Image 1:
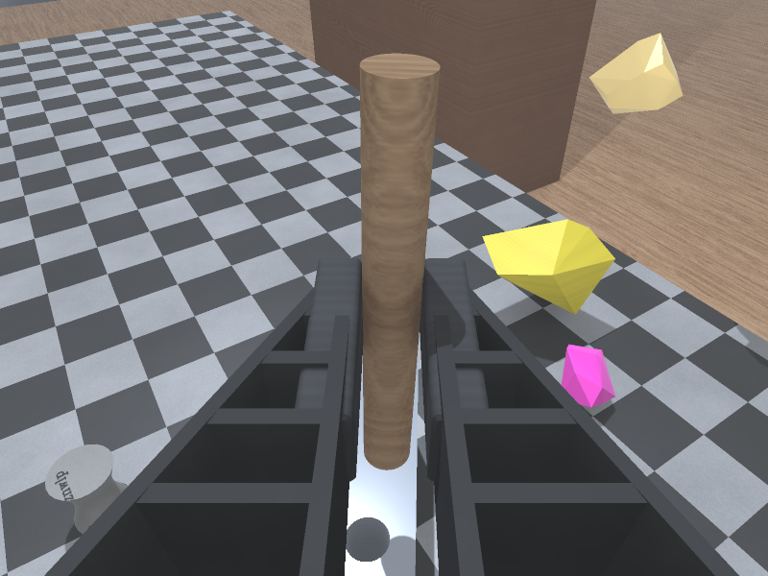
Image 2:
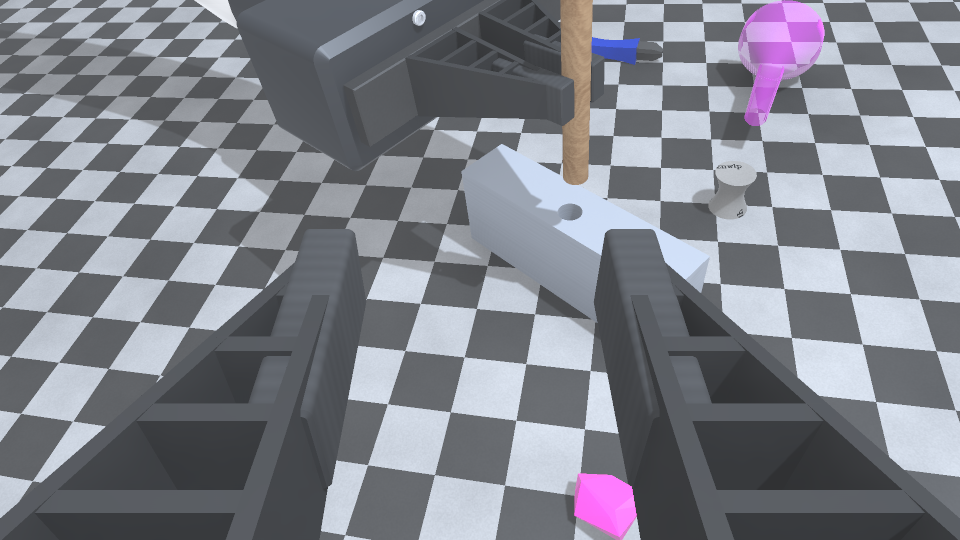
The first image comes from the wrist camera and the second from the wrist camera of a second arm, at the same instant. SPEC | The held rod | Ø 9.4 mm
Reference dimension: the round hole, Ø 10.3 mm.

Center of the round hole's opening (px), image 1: (367, 539)
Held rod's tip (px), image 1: (386, 449)
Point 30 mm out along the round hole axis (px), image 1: (360, 464)
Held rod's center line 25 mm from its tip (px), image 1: (389, 364)
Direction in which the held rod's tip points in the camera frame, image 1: [-0.03, 0.77, 0.63]
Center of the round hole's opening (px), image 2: (569, 211)
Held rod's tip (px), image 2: (575, 176)
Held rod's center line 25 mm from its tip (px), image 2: (575, 122)
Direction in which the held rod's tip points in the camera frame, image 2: [0.11, 0.64, 0.76]
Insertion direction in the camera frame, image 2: [0.10, 0.67, 0.74]
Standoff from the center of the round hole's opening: 25.2 mm
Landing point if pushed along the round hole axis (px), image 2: (575, 224)
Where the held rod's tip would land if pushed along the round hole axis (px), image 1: (388, 512)

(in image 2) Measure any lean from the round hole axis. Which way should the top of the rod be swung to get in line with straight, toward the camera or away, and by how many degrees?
Away from the camera, 2.4°

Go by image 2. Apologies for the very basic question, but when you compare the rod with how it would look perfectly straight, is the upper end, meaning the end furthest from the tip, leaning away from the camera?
No

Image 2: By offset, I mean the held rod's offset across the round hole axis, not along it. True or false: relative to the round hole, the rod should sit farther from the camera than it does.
True

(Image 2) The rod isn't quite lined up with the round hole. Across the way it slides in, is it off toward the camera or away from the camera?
toward

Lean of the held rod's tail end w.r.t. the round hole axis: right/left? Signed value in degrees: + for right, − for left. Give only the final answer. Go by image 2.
-0.3

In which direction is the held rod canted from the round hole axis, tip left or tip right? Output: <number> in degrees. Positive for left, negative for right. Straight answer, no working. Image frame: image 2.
-0.3
